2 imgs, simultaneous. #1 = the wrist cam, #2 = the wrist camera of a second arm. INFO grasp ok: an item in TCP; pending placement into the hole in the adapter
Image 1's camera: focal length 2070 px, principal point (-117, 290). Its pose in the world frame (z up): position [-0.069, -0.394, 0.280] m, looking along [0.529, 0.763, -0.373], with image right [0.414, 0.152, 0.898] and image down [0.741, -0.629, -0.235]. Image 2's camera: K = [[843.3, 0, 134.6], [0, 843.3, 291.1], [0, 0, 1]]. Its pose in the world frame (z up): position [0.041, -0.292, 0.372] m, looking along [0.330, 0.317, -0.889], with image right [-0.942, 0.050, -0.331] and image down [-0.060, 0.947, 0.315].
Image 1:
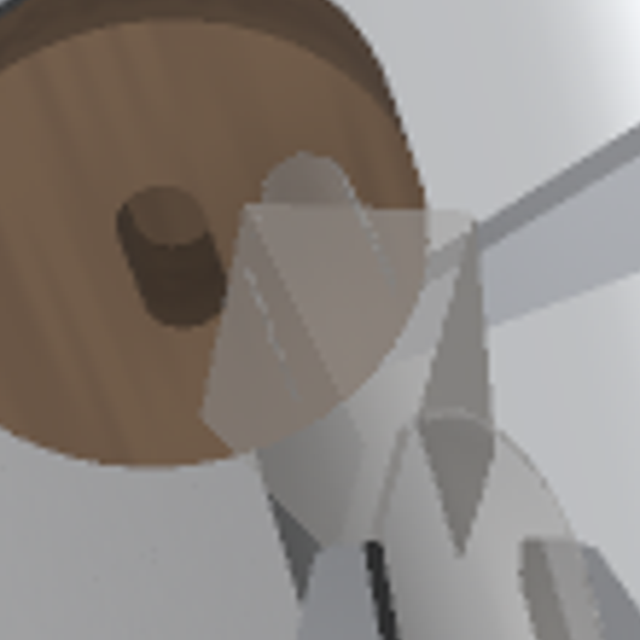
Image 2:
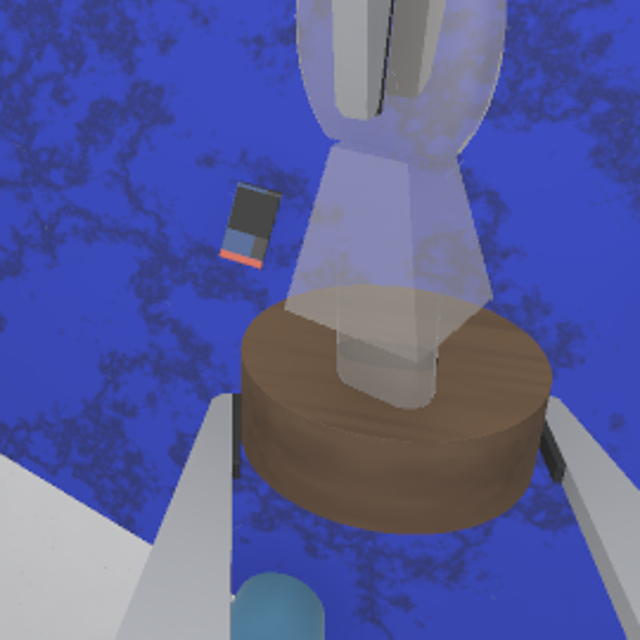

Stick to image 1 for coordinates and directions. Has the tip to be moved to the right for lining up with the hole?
no

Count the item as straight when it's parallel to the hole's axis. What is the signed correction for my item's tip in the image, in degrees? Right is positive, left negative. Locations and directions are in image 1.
6°

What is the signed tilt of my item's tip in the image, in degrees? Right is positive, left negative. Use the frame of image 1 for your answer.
-6°

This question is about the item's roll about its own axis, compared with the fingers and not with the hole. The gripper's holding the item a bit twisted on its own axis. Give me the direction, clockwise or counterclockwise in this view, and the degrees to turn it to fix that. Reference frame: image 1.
Counterclockwise, 10°

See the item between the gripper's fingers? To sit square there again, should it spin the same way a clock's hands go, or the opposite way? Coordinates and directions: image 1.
It should spin the opposite way to a clock's hands, by 10°.

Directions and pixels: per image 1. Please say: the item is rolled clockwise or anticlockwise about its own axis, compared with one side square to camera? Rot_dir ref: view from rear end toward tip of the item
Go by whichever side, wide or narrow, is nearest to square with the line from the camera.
clockwise

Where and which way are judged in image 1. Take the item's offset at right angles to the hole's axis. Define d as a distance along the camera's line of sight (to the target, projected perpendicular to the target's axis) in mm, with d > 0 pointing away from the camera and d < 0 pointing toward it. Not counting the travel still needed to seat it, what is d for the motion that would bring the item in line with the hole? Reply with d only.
2.5

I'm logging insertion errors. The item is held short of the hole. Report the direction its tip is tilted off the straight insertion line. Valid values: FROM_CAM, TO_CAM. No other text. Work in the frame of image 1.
TO_CAM

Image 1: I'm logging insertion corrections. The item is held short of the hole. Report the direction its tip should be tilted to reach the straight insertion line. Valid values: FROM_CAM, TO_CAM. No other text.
FROM_CAM

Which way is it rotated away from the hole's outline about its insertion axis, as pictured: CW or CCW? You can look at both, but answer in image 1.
CW

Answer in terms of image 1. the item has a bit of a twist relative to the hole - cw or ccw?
cw
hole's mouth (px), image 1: (172, 258)
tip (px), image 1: (294, 224)
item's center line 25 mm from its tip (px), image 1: (360, 381)
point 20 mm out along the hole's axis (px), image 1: (188, 378)
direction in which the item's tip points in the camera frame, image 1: [-0.06, -0.56, 0.82]
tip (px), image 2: (384, 384)
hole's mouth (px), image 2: (387, 354)
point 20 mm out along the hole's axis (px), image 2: (398, 249)
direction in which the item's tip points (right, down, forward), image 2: [0.13, 0.85, 0.51]
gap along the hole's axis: 1.7 mm
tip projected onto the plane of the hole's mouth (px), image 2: (383, 393)
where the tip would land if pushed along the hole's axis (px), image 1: (292, 215)

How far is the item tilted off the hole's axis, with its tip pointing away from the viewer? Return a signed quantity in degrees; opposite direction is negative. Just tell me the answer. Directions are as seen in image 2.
5
